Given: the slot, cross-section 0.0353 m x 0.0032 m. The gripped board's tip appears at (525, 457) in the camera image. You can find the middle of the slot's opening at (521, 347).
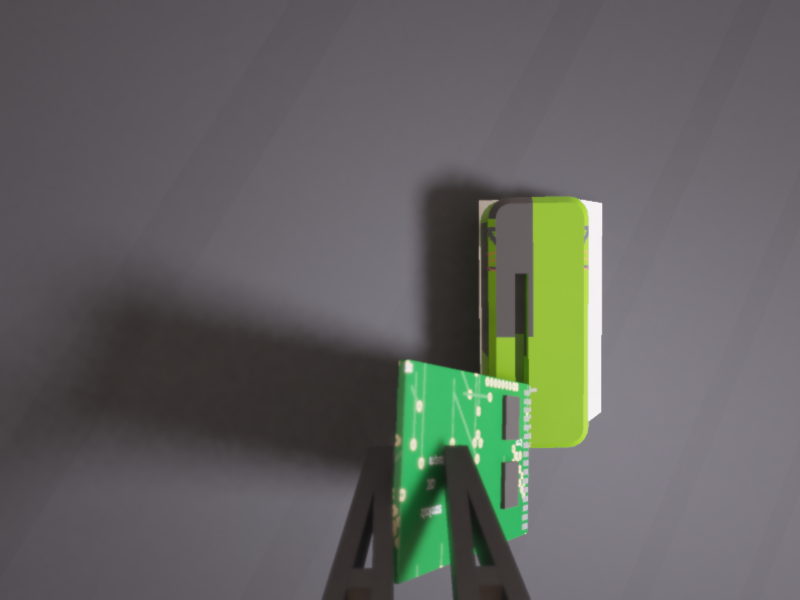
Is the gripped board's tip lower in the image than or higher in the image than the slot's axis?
lower
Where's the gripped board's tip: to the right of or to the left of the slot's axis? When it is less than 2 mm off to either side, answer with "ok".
ok
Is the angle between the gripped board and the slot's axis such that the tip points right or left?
right
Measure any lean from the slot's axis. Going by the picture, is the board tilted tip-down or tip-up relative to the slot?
tip-down
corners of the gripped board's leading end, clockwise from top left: (523, 384), (529, 384), (527, 532), (521, 532)
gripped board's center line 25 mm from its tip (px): (486, 460)
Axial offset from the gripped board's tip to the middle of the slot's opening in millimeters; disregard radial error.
Hard to tell from nearly end-on: about 0 to 18 mm. A side view would help.
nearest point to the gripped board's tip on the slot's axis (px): (525, 350)
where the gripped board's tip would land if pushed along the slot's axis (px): (522, 451)
